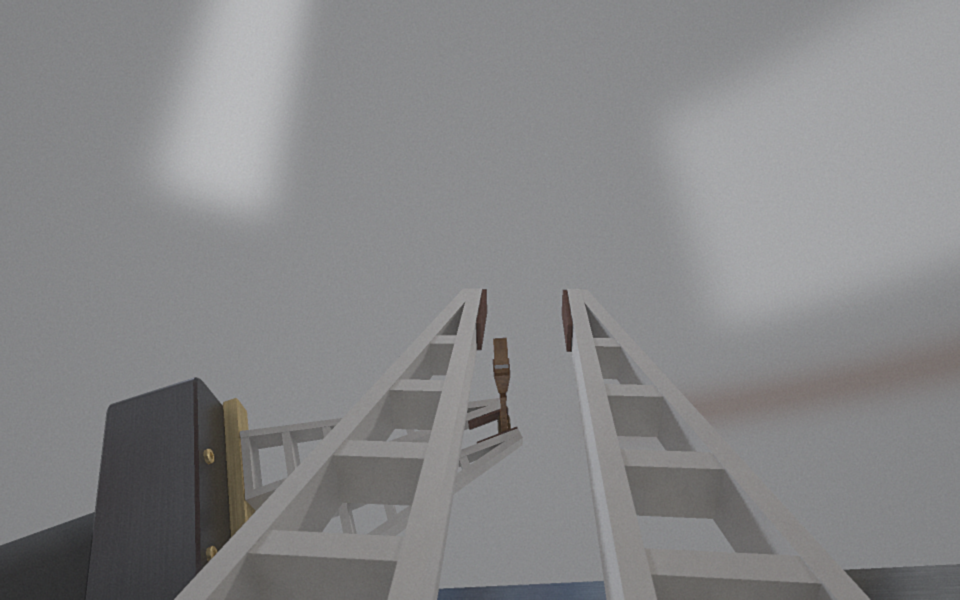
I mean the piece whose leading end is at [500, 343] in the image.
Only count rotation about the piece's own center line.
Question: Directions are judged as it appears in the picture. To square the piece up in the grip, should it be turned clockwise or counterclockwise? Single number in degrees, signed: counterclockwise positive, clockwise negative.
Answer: +19

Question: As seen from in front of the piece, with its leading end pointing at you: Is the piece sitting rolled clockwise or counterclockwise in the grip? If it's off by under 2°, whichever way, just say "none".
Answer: clockwise

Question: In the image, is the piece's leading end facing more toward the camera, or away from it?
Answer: toward
